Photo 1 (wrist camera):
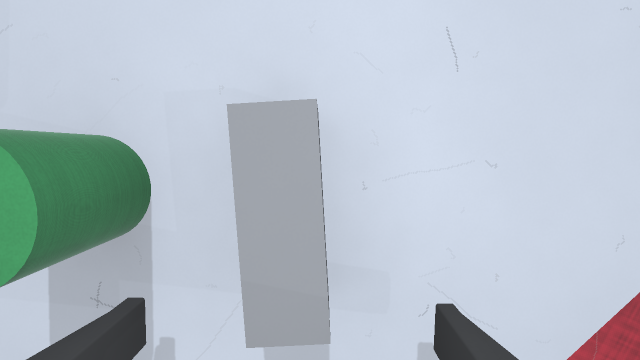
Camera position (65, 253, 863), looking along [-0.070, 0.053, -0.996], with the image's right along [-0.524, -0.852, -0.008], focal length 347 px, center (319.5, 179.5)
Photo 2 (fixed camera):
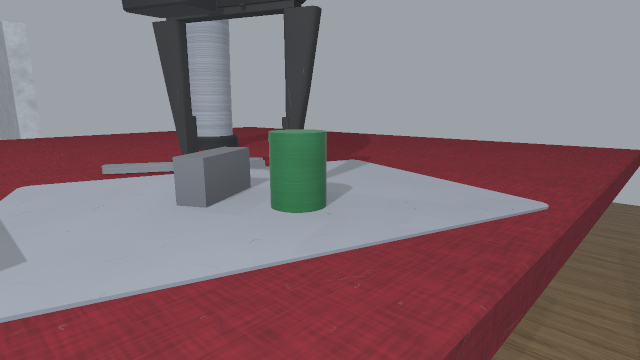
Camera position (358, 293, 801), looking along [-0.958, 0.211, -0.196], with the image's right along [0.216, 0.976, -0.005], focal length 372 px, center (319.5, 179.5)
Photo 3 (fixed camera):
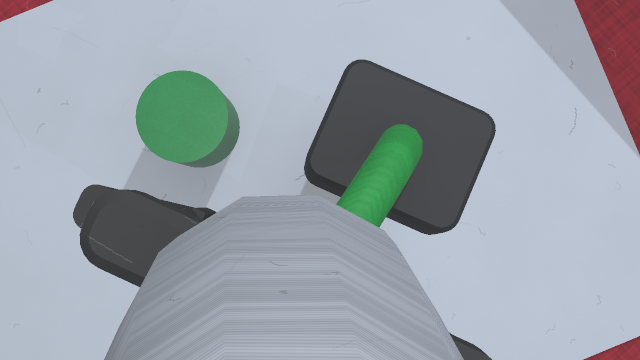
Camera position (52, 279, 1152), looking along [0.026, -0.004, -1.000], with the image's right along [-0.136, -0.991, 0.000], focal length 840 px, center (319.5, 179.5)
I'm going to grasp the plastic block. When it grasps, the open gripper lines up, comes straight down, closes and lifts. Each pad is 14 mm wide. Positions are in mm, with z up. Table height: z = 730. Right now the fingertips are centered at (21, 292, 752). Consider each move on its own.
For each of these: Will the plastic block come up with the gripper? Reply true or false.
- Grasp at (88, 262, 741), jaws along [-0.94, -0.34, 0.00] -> false
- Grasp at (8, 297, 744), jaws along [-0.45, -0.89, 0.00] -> false
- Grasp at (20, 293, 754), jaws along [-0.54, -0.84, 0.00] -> true
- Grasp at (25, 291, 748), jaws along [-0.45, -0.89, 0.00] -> true
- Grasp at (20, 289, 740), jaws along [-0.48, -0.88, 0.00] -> true
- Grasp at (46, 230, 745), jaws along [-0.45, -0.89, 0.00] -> false
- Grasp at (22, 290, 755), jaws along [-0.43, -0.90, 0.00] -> true
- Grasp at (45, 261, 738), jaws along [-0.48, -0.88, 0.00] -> true
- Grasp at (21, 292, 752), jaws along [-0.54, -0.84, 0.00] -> true
